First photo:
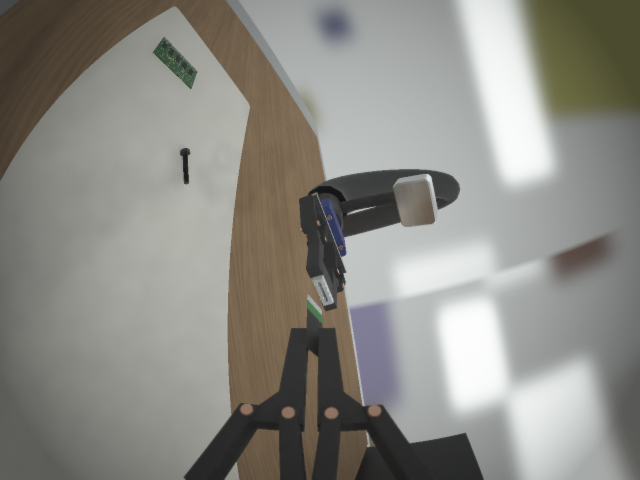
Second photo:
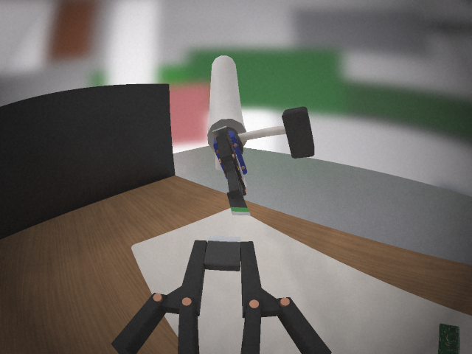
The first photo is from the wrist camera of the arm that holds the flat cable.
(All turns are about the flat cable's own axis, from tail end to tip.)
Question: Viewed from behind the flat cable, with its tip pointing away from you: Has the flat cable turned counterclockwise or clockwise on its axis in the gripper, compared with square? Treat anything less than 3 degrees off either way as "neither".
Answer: Counterclockwise
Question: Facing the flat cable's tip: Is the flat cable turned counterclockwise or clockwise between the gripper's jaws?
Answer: Clockwise
